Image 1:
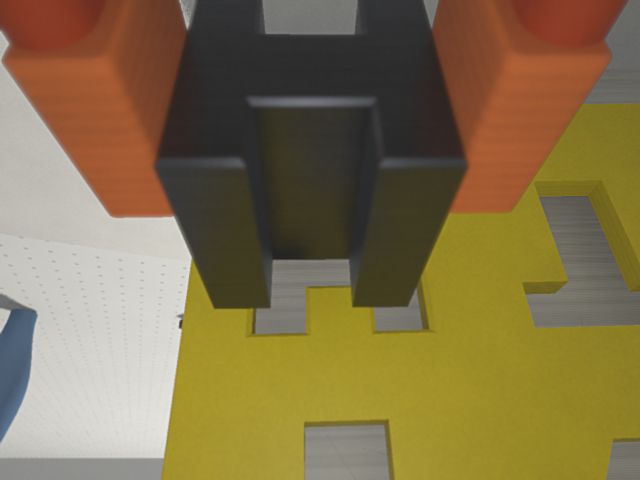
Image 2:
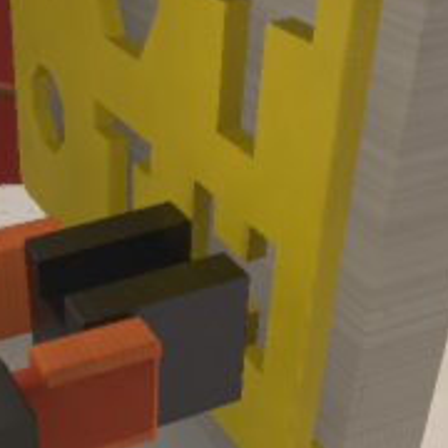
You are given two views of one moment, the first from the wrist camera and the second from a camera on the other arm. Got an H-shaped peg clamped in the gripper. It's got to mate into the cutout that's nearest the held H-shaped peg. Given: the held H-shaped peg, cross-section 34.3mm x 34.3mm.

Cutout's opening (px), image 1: (336, 251)
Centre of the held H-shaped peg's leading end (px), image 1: (310, 230)
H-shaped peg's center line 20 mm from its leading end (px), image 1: (310, 160)
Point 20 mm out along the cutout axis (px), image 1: (341, 195)
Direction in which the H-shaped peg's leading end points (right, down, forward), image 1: [-0.02, 0.55, 0.84]
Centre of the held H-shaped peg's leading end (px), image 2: (206, 297)
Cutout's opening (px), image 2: (223, 275)
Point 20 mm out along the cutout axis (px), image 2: (148, 295)
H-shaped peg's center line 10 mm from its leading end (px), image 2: (167, 309)
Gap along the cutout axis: 8 mm
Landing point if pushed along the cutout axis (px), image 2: (236, 289)
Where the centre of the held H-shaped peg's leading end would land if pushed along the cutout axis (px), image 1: (311, 249)
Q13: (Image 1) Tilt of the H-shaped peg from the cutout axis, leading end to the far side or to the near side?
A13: Near side
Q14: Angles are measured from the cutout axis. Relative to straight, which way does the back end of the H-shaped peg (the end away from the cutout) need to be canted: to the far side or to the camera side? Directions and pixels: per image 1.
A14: Camera side
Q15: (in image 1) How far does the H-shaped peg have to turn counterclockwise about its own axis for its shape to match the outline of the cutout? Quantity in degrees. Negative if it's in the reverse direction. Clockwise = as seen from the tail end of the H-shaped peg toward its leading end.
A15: 1
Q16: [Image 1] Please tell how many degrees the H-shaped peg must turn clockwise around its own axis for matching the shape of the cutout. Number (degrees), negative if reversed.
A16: -1
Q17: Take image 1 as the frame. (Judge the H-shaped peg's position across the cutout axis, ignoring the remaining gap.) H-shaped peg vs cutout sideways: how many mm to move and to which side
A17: 6 mm, right
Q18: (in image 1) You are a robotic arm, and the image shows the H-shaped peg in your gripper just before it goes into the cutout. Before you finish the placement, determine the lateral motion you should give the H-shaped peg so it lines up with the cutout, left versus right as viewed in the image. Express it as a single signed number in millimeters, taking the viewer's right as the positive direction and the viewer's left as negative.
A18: +6 mm
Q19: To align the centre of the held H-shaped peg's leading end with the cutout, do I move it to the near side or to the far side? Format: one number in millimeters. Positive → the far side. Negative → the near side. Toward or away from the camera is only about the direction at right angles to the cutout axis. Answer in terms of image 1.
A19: 0
